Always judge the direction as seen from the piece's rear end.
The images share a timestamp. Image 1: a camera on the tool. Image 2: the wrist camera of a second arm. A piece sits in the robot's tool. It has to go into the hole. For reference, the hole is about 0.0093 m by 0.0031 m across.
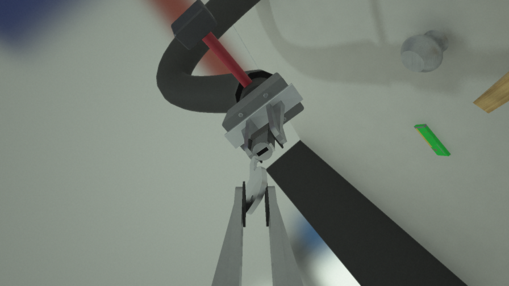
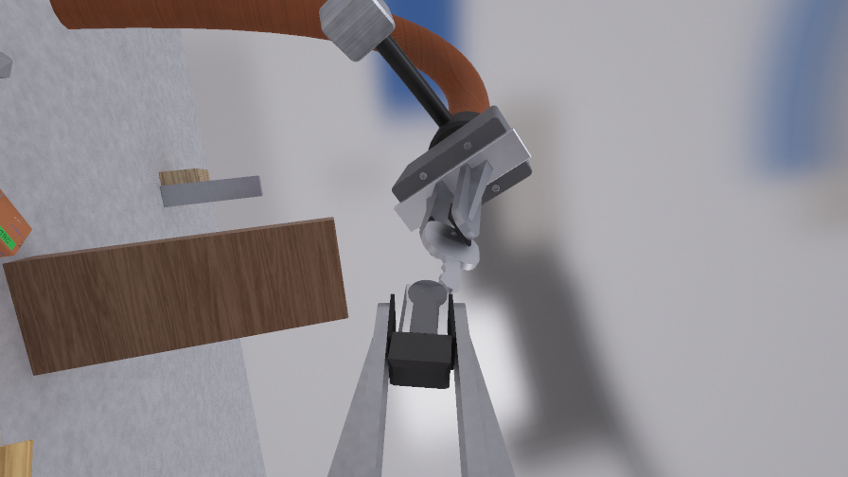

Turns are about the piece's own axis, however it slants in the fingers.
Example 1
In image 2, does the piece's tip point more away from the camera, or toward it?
Toward

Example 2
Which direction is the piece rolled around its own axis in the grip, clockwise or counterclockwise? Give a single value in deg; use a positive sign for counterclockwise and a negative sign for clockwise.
-27

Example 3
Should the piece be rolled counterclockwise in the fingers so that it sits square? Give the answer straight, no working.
Yes
